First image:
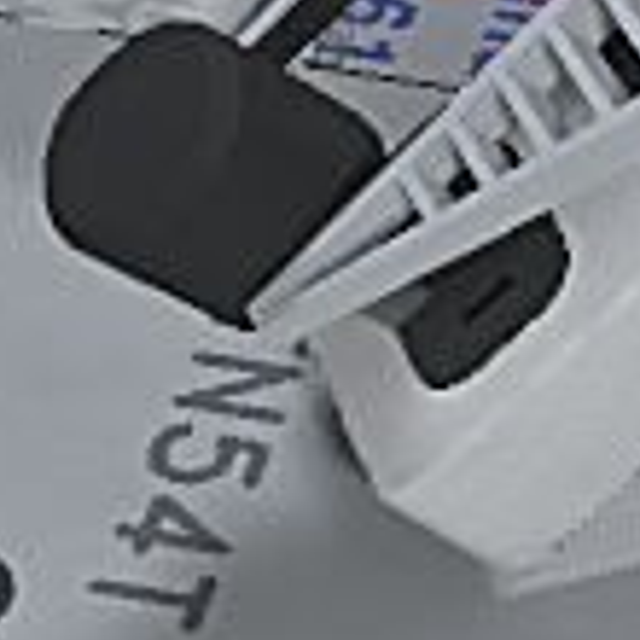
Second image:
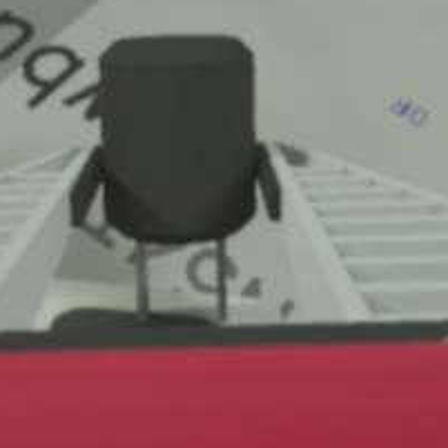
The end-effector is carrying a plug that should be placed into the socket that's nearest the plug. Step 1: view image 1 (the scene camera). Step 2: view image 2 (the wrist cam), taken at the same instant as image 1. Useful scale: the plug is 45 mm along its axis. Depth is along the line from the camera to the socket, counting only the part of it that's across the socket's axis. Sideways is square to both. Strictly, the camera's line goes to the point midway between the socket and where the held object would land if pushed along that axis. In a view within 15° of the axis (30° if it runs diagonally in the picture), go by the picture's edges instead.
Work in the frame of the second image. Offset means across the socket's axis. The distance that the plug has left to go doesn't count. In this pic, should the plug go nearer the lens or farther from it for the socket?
Nearer
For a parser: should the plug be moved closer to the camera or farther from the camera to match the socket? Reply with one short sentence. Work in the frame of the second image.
It should be moved closer to the camera.
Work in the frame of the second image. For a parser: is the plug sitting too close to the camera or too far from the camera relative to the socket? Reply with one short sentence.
It is too far from the camera.
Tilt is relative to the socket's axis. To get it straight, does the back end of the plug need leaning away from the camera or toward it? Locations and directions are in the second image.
Toward the camera
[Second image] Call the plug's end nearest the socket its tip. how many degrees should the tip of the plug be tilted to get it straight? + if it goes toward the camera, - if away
-2°
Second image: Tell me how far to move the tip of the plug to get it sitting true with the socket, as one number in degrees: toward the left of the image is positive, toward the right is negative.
7°
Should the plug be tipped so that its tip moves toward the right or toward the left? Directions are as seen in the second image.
Its tip should move toward the left.
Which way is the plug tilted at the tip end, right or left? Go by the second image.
Right
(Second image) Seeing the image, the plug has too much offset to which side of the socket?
The right
